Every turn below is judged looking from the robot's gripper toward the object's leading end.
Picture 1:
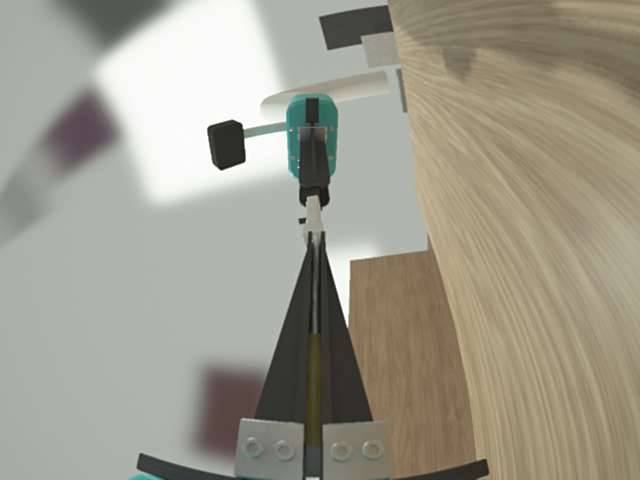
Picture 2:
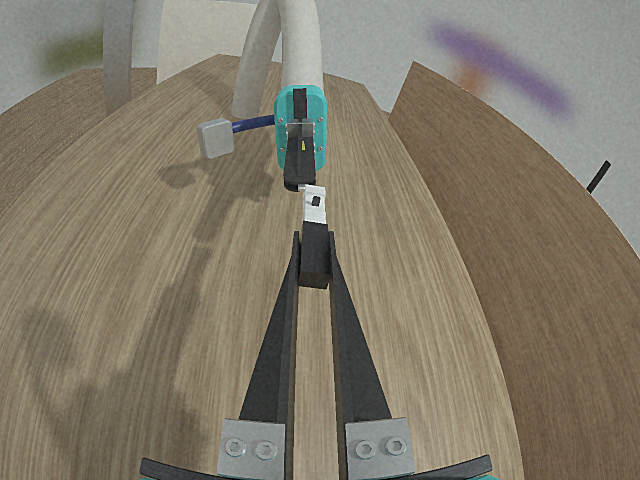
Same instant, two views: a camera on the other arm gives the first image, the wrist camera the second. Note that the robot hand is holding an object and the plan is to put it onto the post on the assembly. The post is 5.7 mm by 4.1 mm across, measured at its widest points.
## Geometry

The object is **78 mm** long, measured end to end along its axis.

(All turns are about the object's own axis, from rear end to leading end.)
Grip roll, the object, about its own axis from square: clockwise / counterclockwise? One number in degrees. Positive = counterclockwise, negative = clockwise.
-11

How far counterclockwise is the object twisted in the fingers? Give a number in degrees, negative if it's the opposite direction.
-11

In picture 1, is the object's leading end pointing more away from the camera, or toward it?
Toward
